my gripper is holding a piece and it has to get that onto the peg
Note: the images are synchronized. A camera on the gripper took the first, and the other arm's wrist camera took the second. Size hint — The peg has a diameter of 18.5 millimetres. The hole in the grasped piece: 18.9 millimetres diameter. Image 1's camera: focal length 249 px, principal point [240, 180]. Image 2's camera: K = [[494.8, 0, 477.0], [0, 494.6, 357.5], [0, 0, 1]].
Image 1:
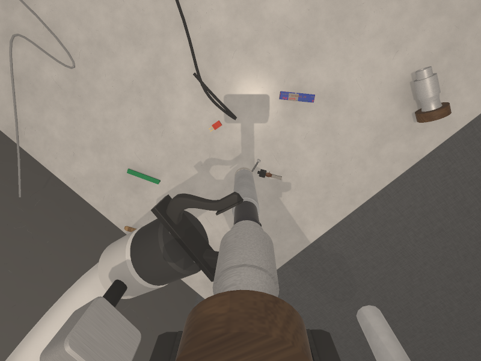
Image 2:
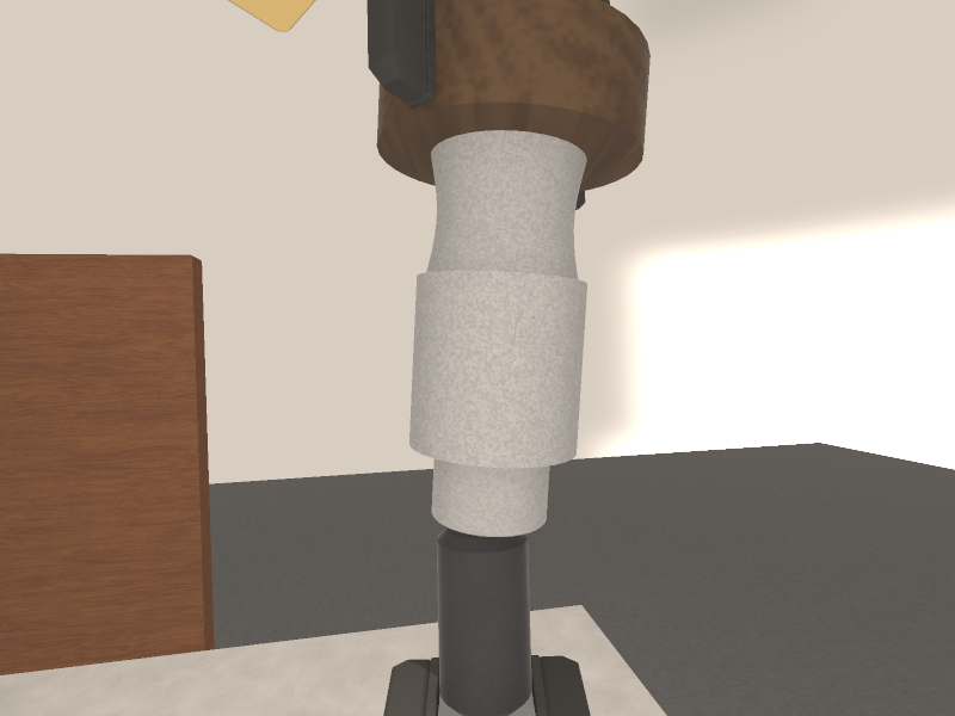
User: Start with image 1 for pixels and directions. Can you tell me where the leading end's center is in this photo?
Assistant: [246, 234]
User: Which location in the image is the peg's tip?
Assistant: [246, 230]
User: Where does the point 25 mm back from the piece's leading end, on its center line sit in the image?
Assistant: [246, 260]
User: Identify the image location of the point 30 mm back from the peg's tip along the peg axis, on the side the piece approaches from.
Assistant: [248, 255]
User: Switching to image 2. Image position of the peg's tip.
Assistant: [481, 527]
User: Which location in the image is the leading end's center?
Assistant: [488, 513]
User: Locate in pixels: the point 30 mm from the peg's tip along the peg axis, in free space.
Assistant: [478, 379]
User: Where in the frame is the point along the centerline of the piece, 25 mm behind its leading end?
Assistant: [495, 390]
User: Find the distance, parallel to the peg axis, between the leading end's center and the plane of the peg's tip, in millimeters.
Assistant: 2.9 mm
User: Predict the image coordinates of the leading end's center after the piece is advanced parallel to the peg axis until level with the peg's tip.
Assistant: [489, 528]
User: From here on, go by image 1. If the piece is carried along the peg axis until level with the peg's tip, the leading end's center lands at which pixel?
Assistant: [246, 232]
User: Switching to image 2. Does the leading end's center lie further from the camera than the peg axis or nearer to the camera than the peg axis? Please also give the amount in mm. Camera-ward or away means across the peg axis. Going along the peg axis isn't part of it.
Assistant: 1.1 mm nearer
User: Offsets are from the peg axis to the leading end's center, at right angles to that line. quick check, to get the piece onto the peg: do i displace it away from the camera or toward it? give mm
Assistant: away from the camera, 1.1 mm
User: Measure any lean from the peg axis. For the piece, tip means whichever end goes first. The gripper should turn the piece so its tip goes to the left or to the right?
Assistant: So the tip goes to the right.
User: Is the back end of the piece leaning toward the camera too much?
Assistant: Yes
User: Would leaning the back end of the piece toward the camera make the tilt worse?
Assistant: Yes
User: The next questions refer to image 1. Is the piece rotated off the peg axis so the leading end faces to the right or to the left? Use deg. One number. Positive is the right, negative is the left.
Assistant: 2.6
